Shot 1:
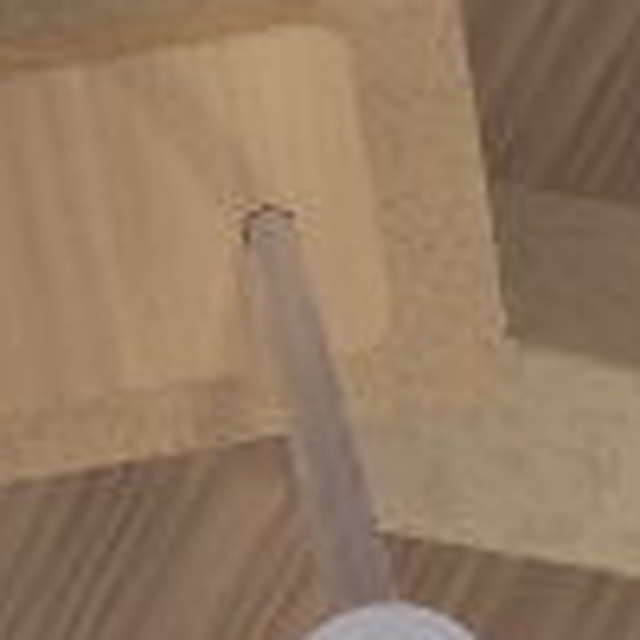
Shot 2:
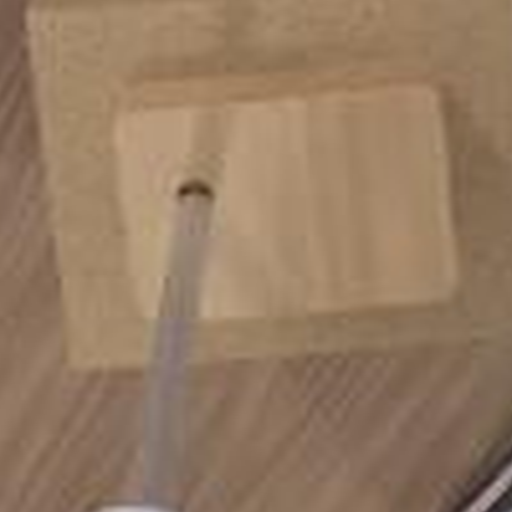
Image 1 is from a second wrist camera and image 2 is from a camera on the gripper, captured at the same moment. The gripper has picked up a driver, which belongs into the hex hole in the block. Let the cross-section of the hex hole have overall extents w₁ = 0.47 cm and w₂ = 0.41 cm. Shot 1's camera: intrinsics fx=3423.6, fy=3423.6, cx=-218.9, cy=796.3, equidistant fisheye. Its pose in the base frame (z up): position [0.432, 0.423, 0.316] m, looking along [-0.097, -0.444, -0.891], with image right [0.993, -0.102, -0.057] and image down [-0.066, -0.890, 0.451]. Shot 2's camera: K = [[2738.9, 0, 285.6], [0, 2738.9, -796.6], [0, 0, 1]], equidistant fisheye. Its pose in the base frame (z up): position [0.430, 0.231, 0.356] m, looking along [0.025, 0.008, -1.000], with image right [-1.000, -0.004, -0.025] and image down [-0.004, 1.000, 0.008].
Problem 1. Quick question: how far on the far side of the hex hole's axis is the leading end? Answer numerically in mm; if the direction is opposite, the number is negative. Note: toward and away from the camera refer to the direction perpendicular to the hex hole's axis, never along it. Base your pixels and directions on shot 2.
0.6
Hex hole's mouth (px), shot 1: (269, 233)
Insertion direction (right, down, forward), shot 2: [0.03, -0.01, 1.00]
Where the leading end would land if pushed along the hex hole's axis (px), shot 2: (196, 202)
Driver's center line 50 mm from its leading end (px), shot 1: (330, 474)
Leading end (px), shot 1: (269, 232)
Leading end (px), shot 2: (195, 208)
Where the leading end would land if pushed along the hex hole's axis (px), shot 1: (267, 226)
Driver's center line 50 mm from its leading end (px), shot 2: (165, 397)
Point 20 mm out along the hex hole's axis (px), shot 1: (291, 317)
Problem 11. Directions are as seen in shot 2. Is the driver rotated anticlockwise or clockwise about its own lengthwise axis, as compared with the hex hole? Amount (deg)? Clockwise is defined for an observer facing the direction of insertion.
Unclear from this view: probably between 26° clockwise and 3° anticlockwise. A closer look or another angle would help.
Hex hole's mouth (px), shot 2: (195, 197)
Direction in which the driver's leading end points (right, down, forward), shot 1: [0.06, -0.45, 0.89]
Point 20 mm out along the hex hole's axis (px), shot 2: (184, 265)
